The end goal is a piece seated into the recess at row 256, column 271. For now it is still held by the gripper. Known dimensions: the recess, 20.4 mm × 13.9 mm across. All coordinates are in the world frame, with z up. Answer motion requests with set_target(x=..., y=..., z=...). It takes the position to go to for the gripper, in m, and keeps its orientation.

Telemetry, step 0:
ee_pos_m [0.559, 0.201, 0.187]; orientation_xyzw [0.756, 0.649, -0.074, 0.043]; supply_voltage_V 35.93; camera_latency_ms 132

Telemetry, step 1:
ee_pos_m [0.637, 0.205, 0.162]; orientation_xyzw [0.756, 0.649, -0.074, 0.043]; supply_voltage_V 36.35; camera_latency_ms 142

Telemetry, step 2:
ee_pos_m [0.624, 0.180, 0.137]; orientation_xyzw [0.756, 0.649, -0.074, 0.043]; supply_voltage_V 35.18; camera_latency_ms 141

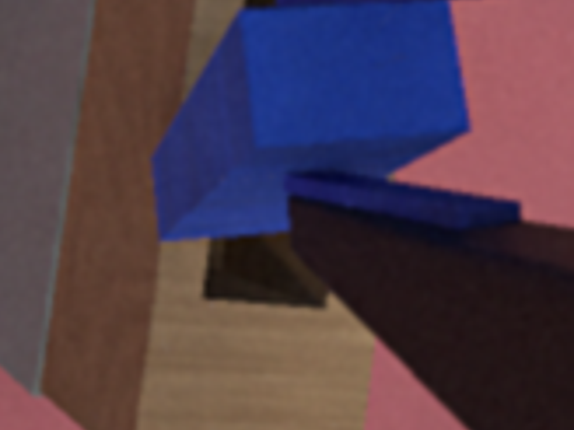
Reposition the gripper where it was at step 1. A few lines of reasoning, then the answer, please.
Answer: Now at [0.624, 0.180, 0.137]
Move by [0.013, 0.025, 0.025]
x: 0.624 + 0.013 = 0.637
y: 0.180 + 0.025 = 0.205
z: 0.137 + 0.025 = 0.162
Final answer: set_target(x=0.637, y=0.205, z=0.162)
